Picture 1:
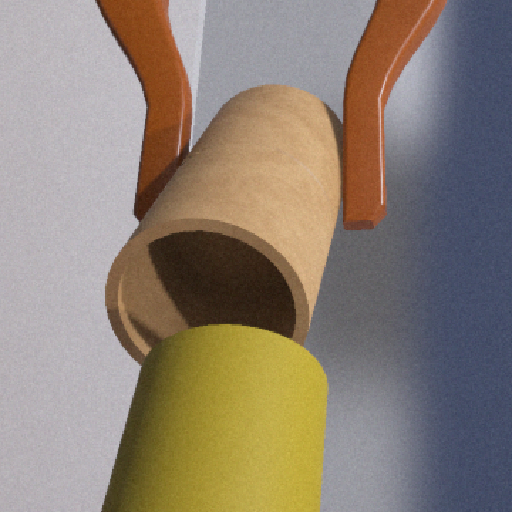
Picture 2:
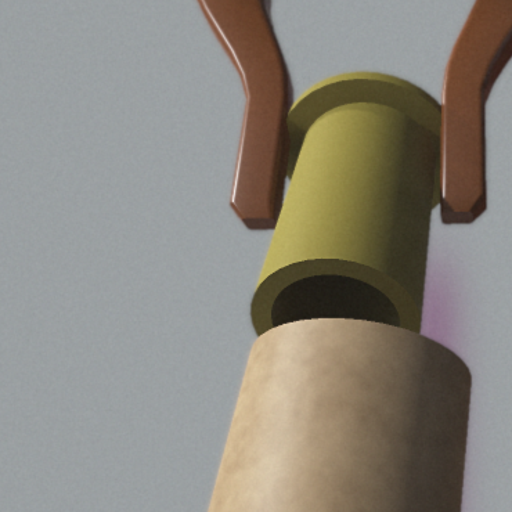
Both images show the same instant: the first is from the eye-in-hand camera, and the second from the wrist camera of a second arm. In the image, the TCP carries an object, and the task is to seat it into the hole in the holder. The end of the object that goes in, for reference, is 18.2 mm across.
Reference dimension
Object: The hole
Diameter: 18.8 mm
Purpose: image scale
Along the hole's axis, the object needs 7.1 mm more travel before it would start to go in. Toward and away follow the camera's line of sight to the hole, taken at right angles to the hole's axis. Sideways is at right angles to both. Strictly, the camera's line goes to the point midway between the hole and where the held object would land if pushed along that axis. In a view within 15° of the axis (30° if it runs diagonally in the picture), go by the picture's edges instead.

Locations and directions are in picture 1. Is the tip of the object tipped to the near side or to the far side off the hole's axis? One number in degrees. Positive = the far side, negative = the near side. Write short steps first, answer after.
If it were straight, the object would be seen about 42° from end-on
It's seen about 55° from end-on
Its tail end leans 55 - 42 = 13° to the far side, so its tip points to the near side
Answer: -13

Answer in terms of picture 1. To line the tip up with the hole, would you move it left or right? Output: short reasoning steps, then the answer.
Tip at [234, 385], hole at [206, 310]
Gap along the axis ≈ 7.1 mm
Pushed straight in, it lands at [250, 339]
Its miss has a component of 52.0 px right
Scale that way ≈ 9.56 px/mm
Offset = 52.0 / 9.56 = 5.4 mm
Answer: left

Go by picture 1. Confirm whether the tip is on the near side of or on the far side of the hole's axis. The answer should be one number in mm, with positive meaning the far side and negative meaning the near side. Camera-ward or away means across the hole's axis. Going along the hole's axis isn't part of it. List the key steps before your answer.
Picture 1: tip at [234, 385], hole at [206, 310]
Picture 2: tip at [336, 322], hole at [362, 372]
Let g be the gap along the axis, d the offset away from picture 1's camera, and s the offset to the right in picture 1
s ≈ 5.4 mm
In picture 1 it looks 5.4 mm out along the axis: 0.61 g + 0.79 d - 0.04 s = 5.4
In picture 2 it looks 4.8 mm out along the axis: 0.91 g - 0.34 d - 0.23 s = 4.8
Solving: g = 7.2 mm, d = 1.5 mm
Answer: 1.5

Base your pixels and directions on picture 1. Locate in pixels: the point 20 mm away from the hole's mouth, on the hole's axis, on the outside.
[141, 453]

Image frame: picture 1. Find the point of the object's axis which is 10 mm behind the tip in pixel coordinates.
[218, 483]

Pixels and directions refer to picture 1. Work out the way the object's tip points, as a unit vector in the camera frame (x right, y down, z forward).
[0.00, -0.59, 0.81]

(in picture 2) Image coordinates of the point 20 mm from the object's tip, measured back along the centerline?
[359, 206]

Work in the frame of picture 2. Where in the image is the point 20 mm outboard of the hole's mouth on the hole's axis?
[390, 207]

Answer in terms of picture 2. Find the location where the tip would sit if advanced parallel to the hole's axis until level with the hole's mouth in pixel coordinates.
[323, 384]
